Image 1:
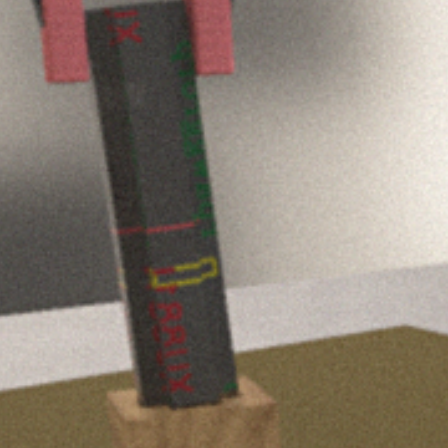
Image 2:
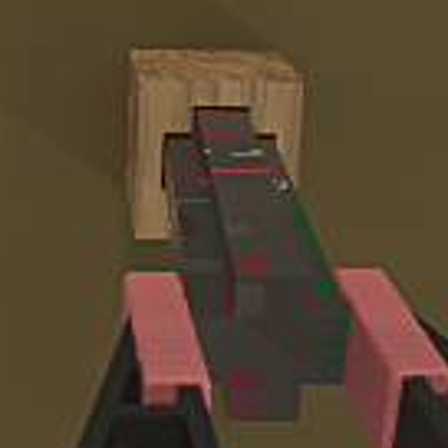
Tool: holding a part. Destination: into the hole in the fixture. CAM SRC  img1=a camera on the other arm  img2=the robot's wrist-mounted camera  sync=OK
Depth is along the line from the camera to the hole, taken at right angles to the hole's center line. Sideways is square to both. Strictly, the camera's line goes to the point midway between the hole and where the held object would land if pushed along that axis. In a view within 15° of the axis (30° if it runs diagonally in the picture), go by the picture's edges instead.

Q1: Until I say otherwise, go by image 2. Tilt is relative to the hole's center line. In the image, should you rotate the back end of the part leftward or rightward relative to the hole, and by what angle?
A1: Rightward, 3°
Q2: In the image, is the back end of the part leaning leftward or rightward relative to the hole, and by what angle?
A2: Leftward, 3°
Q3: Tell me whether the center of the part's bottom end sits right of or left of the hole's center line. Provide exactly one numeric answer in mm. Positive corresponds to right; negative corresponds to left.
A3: -0.1
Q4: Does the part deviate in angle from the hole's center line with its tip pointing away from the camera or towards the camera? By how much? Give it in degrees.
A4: Away, 1°
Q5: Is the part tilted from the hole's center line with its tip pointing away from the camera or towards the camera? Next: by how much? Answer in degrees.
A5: Away, 1°
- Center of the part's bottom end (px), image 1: [187, 394]
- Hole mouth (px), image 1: [189, 397]
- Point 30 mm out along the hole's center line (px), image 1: [175, 252]
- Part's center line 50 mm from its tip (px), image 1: [152, 150]
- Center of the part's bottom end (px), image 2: [218, 162]
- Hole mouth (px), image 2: [218, 162]
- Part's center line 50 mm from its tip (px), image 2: [246, 265]
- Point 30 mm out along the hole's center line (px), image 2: [243, 218]
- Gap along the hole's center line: 0.7 mm
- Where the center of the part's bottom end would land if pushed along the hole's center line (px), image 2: [218, 161]
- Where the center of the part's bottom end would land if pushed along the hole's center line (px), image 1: [188, 397]
